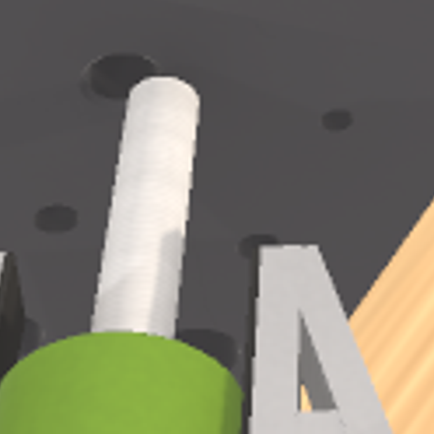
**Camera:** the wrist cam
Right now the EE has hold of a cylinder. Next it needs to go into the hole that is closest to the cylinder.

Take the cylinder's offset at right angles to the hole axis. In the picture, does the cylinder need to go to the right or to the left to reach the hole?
It needs to go to the left.
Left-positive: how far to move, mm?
3.1 mm
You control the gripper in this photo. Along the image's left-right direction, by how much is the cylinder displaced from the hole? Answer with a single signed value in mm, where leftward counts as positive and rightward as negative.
-3.1 mm
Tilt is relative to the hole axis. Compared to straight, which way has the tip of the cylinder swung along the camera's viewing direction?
Away from the camera
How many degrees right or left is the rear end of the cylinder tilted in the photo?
6° left.
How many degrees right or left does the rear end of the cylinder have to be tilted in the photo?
6° right.
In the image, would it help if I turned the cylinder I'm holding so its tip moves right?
No
